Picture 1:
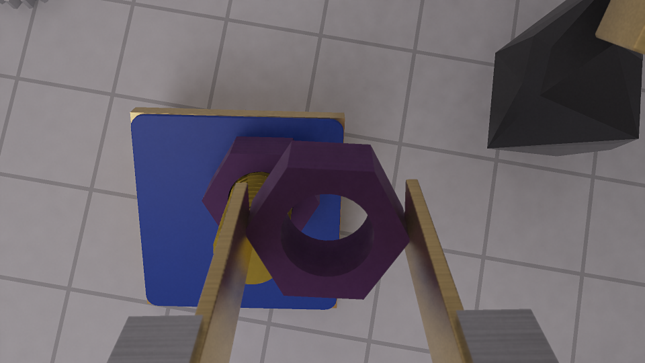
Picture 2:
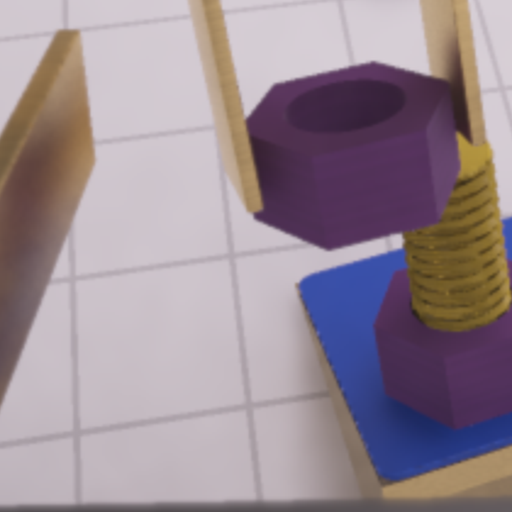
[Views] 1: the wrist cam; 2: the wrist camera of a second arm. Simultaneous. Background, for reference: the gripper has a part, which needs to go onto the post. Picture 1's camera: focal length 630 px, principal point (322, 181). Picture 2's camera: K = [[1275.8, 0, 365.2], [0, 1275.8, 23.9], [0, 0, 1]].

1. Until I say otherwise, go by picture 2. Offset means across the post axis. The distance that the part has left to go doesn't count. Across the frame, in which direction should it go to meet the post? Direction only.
right

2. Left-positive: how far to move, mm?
-19 mm

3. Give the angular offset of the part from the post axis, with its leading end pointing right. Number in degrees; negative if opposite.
-1

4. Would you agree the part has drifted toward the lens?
Yes

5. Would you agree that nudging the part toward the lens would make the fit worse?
Yes

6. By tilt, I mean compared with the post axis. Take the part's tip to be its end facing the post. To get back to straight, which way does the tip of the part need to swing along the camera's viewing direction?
Away from the camera

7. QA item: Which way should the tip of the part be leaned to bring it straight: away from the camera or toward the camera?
The tip should be leaned 2° away from the camera.
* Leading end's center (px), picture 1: (327, 203)
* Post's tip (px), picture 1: (249, 254)
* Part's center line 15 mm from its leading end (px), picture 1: (327, 227)
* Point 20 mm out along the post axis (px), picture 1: (241, 287)
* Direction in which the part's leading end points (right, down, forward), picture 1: [0.02, -0.40, 0.92]
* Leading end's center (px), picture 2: (359, 195)
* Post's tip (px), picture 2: (440, 151)
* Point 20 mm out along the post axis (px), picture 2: (429, 71)
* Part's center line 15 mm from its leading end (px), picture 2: (349, 129)
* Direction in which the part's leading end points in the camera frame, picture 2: [0.14, 0.93, 0.35]
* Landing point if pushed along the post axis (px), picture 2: (364, 223)
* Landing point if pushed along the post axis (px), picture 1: (327, 194)

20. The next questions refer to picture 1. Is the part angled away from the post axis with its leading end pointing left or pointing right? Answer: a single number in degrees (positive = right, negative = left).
1
